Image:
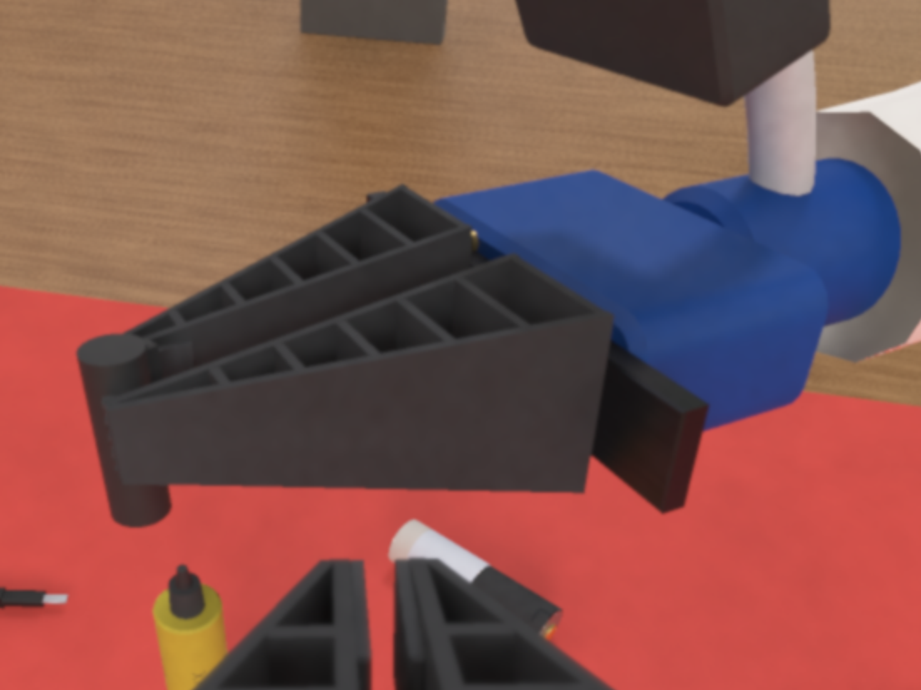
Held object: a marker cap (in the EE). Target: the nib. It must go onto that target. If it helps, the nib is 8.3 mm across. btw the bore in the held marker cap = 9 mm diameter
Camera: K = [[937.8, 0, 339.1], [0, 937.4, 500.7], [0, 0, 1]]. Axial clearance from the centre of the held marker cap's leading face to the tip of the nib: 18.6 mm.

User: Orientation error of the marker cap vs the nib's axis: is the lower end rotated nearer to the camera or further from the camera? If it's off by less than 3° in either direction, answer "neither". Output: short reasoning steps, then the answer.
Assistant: Lower end at (141, 510)
30 mm back along its center line: (118, 385)
If it were straight, that would be at (121, 394)
The difference has a component of 10.2 px further from the camera
At about 3.08 px/mm, that's 10.2 / 3.08 = 3.3 mm
Its tail end leans asin(3.3 / 30) = 6° that way, so its lower end points nearer to the camera
So: Nearer
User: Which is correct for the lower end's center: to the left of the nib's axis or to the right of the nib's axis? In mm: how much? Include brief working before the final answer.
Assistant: Lower end at (141, 510), nib at (182, 568)
Gap along the axis ≈ 18.6 mm
Pushed straight on, it lands at (152, 570)
Its miss has a component of 29.9 px to the left
Scale that way ≈ 4.54 px/mm
Offset = 29.9 / 4.54 = 6.6 mm
So: Left, 6.6 mm
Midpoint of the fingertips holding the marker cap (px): (100, 418)
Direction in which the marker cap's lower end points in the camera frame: [0.02, 0.80, 0.60]
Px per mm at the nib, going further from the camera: 3.2
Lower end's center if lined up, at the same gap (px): (173, 507)
